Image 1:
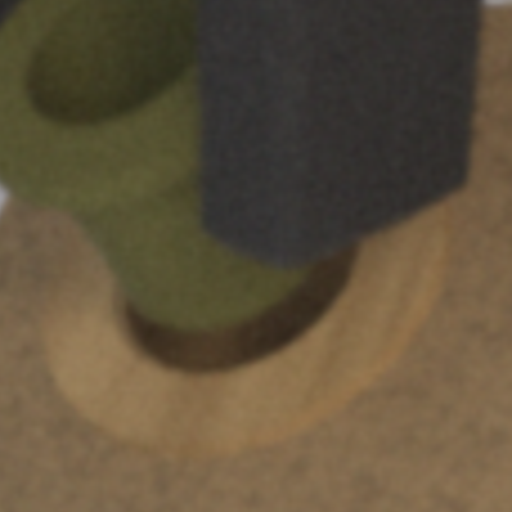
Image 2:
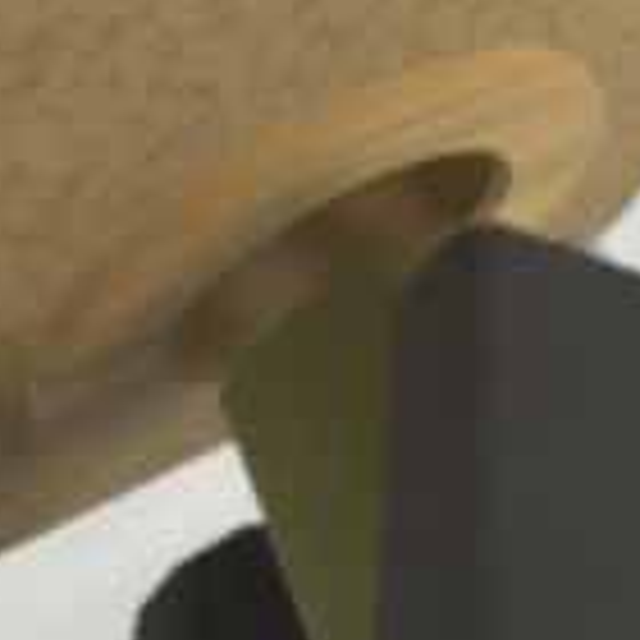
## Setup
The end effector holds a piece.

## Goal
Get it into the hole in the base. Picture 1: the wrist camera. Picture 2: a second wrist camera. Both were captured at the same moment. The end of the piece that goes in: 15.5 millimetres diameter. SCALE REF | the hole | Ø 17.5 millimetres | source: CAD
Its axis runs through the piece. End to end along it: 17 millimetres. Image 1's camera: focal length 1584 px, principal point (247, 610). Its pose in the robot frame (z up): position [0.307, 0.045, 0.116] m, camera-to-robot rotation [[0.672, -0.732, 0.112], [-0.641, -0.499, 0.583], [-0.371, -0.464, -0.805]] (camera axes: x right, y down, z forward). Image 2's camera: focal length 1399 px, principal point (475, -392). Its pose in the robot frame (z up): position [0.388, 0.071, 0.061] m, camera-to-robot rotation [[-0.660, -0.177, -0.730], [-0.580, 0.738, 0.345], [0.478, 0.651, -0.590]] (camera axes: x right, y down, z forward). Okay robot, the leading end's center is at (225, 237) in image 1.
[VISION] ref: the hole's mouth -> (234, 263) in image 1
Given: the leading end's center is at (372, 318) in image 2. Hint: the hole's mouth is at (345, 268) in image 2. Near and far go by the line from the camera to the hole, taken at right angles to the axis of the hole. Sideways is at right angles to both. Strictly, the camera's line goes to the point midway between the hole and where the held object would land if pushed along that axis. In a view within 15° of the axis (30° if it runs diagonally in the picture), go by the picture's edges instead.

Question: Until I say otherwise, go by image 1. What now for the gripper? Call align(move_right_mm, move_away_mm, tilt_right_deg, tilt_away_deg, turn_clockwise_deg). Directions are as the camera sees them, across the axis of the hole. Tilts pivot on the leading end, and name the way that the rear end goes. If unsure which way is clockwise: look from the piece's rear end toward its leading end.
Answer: align(-0.4, 0.4, 0, 0, 0)

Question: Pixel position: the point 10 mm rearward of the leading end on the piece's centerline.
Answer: (165, 133)

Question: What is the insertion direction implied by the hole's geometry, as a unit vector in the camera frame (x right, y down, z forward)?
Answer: [0.37, 0.46, 0.80]

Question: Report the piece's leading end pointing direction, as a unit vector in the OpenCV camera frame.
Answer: [0.37, 0.46, 0.81]

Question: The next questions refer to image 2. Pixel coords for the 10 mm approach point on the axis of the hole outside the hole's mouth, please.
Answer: (440, 478)

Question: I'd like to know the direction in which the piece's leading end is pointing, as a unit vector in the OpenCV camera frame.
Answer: [-0.48, -0.65, 0.59]

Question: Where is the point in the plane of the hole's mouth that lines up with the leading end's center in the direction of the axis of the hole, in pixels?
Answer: (347, 263)

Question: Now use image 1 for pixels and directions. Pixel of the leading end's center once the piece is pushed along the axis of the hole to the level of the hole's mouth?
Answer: (241, 263)
